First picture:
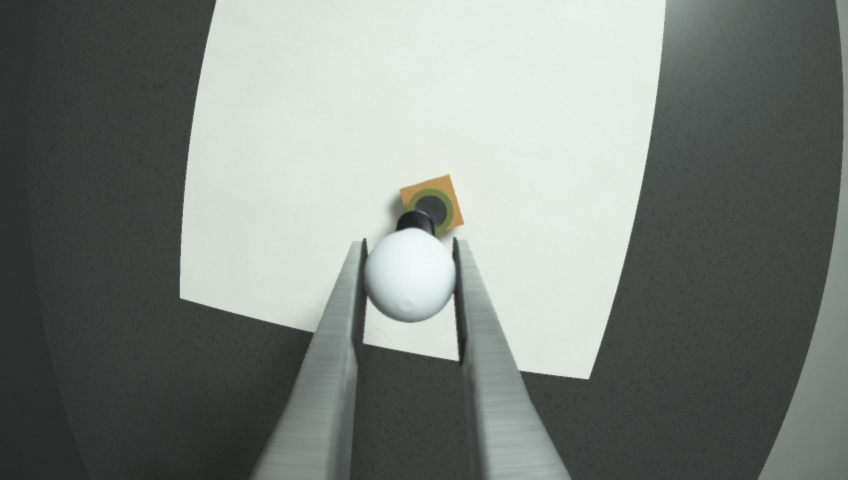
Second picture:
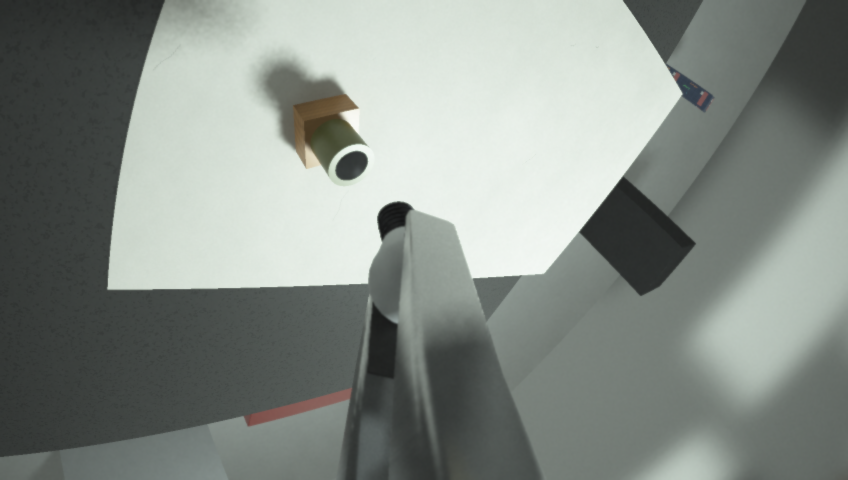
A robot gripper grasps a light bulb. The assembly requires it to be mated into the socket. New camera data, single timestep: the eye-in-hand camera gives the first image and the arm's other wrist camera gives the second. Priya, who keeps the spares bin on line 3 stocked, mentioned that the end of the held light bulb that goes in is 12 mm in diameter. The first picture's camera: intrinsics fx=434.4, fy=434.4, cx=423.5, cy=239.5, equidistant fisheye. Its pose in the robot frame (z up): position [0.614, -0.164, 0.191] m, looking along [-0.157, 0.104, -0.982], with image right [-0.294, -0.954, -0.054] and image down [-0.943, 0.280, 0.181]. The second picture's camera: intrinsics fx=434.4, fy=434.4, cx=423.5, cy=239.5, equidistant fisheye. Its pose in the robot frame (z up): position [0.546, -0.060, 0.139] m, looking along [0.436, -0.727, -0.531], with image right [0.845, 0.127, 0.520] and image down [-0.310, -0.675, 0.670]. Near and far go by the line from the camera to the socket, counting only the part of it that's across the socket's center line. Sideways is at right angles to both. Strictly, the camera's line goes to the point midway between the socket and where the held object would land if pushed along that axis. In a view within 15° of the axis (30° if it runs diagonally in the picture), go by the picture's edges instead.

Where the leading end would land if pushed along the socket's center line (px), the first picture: (421, 214)
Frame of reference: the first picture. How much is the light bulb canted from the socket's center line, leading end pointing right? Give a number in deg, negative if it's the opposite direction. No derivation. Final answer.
-0.3
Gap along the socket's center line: 30.8 mm
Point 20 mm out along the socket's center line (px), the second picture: (378, 201)
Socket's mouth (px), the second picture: (351, 165)
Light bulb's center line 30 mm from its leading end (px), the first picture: (408, 285)
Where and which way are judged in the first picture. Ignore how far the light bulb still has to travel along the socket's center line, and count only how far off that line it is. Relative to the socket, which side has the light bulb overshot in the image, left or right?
Left
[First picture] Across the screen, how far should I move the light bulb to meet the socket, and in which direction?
3.1 mm to the right
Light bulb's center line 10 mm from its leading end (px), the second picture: (402, 238)
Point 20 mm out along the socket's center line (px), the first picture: (427, 219)
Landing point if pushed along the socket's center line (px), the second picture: (352, 158)
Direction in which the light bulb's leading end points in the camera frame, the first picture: [0.05, -0.51, 0.86]
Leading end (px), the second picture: (396, 216)
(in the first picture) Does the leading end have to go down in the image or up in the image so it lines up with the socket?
Up
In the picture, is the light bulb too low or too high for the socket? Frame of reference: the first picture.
It's too low in the picture.
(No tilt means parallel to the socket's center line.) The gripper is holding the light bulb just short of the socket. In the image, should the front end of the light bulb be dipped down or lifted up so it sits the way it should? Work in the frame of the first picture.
down
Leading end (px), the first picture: (416, 226)
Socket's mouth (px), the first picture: (430, 212)
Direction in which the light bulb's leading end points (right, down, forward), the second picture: [-0.22, -0.67, 0.71]
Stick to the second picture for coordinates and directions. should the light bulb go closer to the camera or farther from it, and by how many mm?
farther from the camera, 2.6 mm
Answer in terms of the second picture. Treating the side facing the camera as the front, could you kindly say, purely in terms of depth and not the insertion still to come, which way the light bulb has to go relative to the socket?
Toward the back
